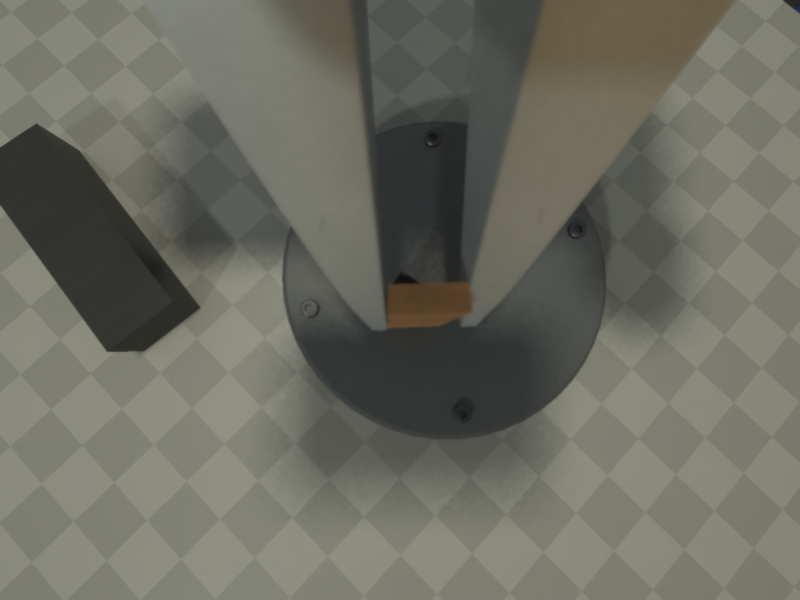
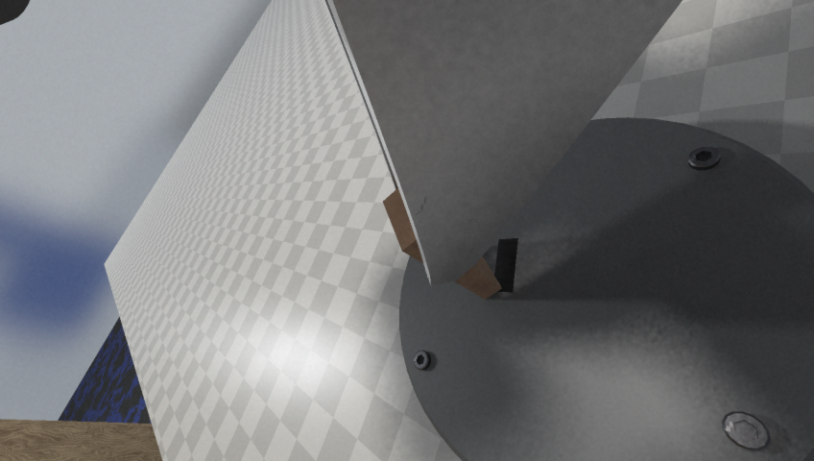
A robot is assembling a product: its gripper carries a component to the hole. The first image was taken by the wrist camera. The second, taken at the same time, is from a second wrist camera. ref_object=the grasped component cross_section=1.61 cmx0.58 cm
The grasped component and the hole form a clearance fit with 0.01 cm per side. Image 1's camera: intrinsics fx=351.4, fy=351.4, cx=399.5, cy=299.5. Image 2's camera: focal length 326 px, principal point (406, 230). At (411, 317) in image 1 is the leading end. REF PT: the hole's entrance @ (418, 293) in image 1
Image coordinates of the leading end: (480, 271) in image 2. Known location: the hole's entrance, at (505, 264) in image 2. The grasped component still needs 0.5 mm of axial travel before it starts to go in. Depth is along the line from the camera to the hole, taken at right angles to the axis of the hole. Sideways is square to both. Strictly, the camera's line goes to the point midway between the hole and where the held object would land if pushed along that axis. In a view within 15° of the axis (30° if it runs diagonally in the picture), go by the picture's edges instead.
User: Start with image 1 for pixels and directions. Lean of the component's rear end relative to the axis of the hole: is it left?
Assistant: no
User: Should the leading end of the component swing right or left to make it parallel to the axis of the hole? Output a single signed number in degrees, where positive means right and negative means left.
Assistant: 2
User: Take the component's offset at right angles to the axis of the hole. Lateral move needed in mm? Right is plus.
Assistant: 2.1 mm
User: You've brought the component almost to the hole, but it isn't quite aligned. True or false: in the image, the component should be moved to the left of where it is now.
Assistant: False
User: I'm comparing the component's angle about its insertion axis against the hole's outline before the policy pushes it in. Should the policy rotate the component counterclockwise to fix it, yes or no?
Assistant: No.
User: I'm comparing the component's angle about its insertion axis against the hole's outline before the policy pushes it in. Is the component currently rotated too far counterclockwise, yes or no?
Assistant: Yes.
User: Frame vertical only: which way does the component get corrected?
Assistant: Toward the top
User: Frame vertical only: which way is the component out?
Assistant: Toward the bottom
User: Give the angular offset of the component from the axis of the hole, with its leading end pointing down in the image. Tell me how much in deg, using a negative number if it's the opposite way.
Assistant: 0
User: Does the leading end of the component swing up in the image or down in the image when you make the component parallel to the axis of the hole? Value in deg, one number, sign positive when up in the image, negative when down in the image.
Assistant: 0
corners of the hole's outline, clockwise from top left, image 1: (401, 270), (446, 300), (435, 316), (390, 286)
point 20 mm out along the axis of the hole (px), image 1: (424, 280)
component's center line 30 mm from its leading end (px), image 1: (424, 304)
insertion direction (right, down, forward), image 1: [-0.02, 0.14, 0.99]
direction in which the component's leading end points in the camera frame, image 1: [-0.06, 0.14, 0.99]
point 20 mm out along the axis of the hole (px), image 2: (471, 235)
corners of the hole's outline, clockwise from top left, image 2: (498, 239), (518, 237), (512, 292), (492, 291)
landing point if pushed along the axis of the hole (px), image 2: (481, 272)
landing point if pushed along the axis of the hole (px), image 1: (411, 317)
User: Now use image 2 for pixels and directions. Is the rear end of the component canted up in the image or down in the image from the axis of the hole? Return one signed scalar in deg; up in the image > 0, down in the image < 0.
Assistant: -1
